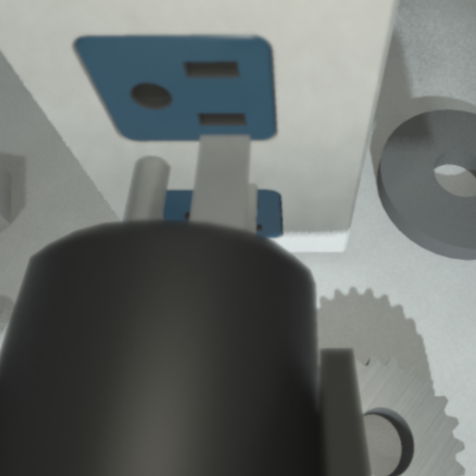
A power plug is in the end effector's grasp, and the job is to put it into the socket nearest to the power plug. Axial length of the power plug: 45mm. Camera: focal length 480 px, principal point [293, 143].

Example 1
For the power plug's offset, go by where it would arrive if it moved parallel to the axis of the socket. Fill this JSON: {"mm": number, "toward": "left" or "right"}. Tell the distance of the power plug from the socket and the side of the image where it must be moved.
{"mm": 3, "toward": "left"}
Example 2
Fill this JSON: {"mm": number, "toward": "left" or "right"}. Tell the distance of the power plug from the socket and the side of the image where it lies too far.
{"mm": 3, "toward": "right"}
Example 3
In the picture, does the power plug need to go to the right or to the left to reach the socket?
It needs to go to the left.
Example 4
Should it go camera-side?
No.
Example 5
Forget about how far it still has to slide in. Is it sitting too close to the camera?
Yes
